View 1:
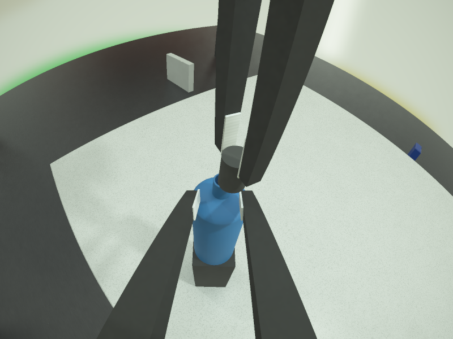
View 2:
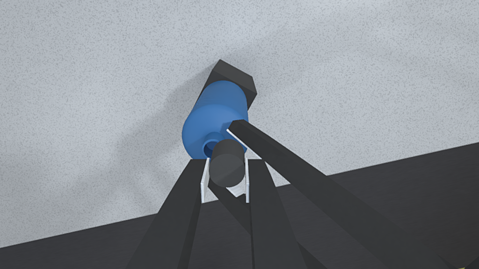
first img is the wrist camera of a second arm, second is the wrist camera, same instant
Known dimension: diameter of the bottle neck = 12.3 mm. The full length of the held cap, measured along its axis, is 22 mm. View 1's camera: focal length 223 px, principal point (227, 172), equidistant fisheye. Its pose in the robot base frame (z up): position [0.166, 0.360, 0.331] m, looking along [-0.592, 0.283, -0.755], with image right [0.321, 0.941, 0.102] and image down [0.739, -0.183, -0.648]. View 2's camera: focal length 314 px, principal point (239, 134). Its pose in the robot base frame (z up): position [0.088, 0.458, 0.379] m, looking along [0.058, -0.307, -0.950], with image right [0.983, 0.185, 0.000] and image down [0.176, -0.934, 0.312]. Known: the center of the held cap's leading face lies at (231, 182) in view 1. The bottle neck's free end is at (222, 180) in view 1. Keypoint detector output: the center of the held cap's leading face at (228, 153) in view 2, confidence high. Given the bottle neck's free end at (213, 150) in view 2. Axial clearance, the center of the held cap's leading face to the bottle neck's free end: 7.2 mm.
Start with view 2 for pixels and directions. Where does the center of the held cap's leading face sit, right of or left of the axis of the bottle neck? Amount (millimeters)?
Right, 8 mm
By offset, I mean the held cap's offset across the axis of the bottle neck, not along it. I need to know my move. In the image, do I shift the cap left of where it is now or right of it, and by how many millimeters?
Left of it, 8 mm
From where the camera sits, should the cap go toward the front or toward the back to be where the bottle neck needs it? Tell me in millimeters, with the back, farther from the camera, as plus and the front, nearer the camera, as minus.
+2 mm
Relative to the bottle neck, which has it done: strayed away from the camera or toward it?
toward
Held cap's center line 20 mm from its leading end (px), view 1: (236, 158)
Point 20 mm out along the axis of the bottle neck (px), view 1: (225, 157)
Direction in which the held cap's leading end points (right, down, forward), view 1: [-0.12, 0.65, 0.75]
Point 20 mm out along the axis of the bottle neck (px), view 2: (209, 165)
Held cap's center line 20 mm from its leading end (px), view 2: (227, 169)
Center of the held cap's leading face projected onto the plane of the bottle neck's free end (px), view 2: (228, 148)
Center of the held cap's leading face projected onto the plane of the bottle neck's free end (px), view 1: (230, 189)
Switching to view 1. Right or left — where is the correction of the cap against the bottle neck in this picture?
Left
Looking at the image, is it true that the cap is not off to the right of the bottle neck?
No
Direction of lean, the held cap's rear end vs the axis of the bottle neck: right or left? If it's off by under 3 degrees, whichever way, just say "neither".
neither
